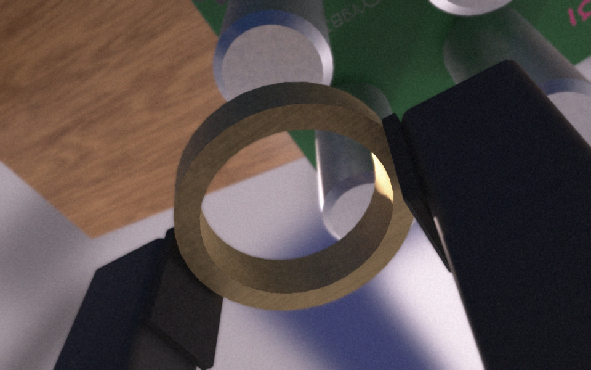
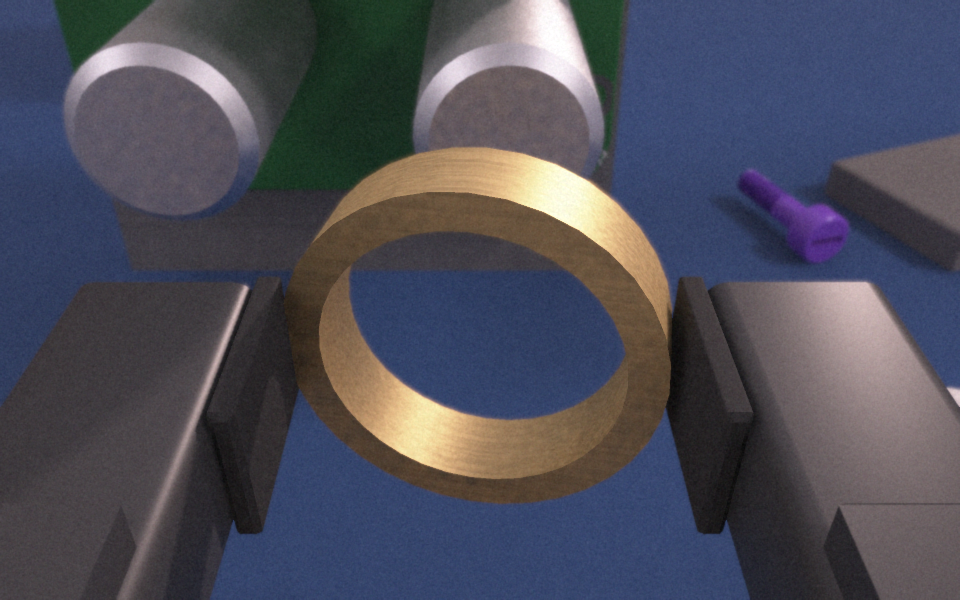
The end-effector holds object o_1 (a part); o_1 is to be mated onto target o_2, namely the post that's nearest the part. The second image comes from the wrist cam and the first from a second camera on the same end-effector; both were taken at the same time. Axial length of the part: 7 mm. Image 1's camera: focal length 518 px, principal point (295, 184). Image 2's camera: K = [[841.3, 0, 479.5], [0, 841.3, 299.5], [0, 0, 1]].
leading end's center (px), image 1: (289, 188)
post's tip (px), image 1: (272, 74)
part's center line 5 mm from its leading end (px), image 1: (295, 208)
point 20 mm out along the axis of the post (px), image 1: (270, 127)
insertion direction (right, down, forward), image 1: [-0.01, -0.60, 0.80]
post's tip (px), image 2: (508, 144)
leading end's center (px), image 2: (487, 312)
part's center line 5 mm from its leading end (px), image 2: (475, 348)
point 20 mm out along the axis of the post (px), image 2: (514, 226)
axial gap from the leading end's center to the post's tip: 37.0 mm
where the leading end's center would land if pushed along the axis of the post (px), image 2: (485, 134)
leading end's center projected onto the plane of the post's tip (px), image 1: (289, 72)
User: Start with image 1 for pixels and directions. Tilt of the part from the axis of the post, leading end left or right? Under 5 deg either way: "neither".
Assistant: left
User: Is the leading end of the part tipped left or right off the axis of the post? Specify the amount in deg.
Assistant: 9 deg left
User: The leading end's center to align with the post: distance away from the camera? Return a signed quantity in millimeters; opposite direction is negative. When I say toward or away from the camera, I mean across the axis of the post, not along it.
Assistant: 0.6
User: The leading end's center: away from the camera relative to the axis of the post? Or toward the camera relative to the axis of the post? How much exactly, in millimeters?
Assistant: 0.6 mm toward
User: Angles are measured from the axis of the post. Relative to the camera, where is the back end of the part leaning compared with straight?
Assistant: Toward the camera
